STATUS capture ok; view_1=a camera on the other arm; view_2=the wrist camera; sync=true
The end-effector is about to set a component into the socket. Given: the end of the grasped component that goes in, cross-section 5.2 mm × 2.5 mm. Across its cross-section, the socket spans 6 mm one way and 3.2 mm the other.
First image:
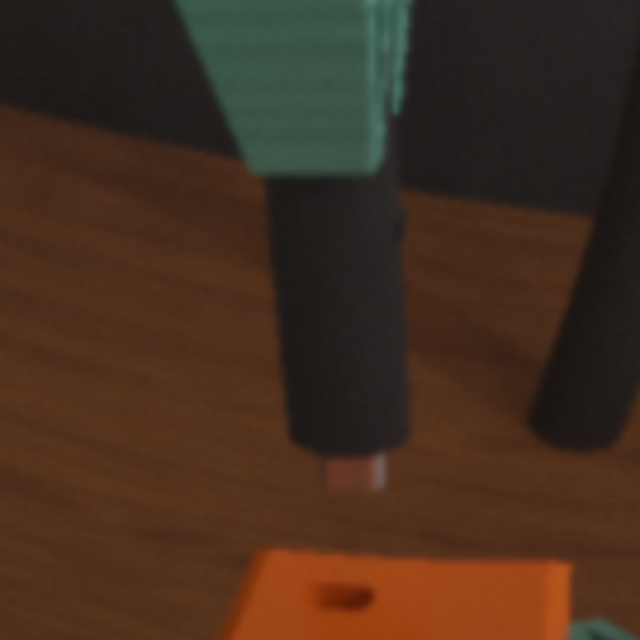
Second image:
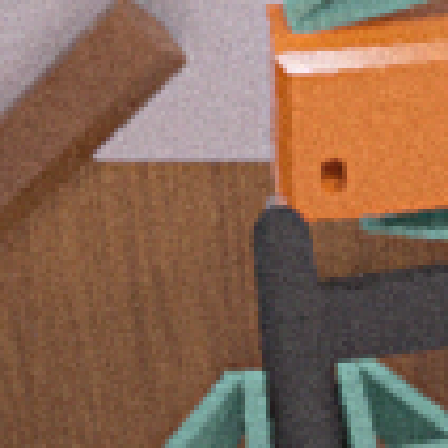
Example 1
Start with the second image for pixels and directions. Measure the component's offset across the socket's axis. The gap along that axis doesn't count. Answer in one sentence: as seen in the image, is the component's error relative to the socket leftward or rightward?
Its error is leftward.
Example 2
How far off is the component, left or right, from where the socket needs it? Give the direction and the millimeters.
7.5 mm left
